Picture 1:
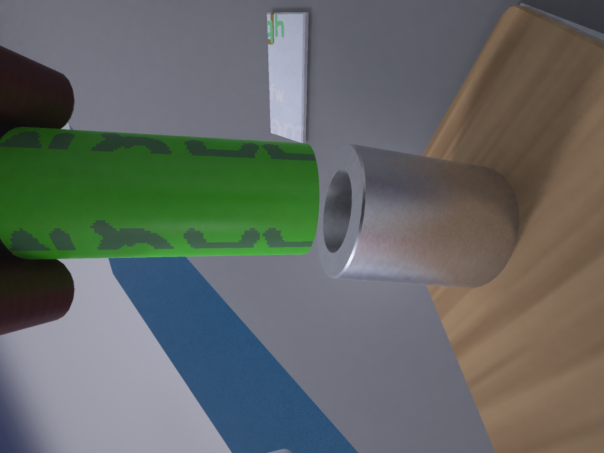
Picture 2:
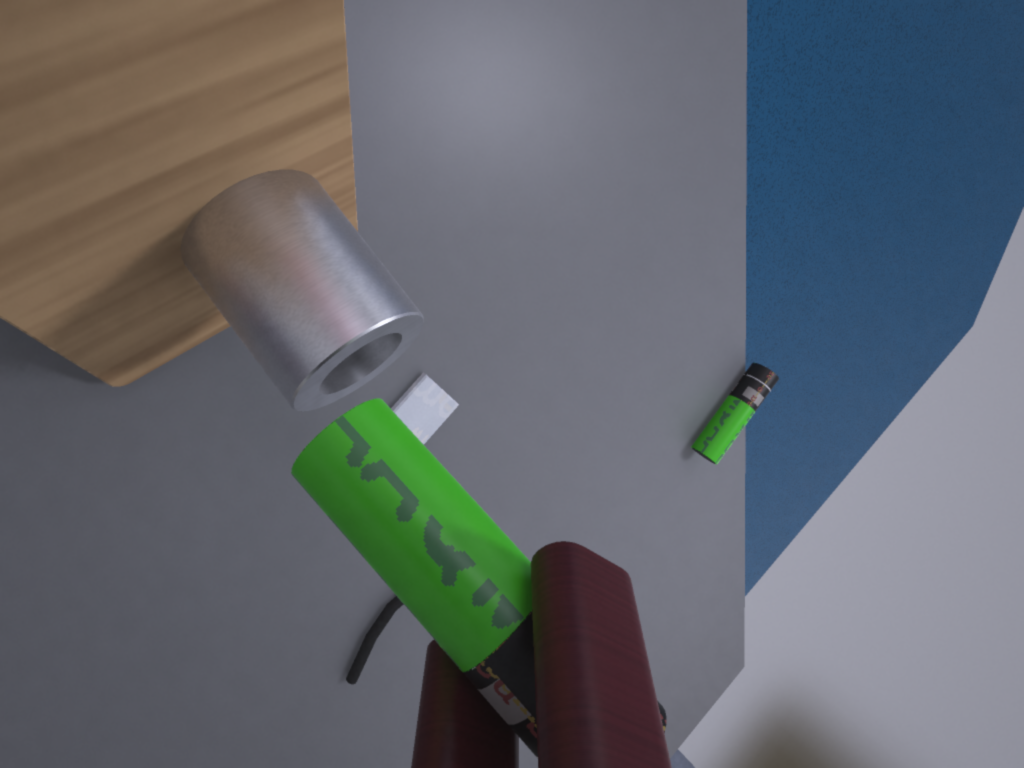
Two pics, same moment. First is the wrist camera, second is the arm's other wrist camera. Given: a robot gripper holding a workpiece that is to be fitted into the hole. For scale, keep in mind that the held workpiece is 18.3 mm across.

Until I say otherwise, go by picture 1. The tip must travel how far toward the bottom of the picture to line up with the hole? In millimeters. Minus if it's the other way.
1.5
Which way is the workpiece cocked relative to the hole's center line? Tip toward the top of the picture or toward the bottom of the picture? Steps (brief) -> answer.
Tip at (305, 199)
30 mm back along its center line: (108, 195)
If it were straight, that would be at (109, 174)
The difference has a component of 21.1 px toward the bottom of the picture
At about 6.8 px/mm, that's 21.1 / 6.8 = 3.1 mm
Its tail end leans asin(3.1 / 30) = 6° that way, so its tip points toward the top of the picture
Final answer: Up
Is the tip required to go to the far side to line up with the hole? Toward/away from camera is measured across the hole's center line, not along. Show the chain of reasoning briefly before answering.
Picture 1: tip at (305, 199), hole at (335, 211)
Picture 2: tip at (338, 435), hole at (361, 364)
Let g be the gap along the axis, d the offset away from picture 1's camera, and s the offset downward in picture 1
s ≈ -1.5 mm
In picture 1 it looks 5.2 mm out along the axis: 0.95 g + 0.32 d = 5.2
In picture 2 it looks -10.0 mm across the axis (right is positive): 0.51 d + 0.86 s = -10.0
Solving: g = 11.2 mm, d = -17.1 mm
Final answer: Yes
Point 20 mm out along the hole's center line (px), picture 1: (246, 200)
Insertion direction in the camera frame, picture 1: [0.97, 0.10, 0.23]
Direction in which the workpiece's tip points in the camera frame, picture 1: [0.97, 0.00, 0.23]
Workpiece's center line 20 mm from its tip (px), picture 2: (420, 528)
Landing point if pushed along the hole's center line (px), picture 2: (297, 382)
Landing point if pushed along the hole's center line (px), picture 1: (367, 207)
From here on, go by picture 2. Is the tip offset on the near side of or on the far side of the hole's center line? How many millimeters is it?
13.2 mm to the near side
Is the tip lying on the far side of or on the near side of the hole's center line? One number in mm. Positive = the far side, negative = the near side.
-13.2
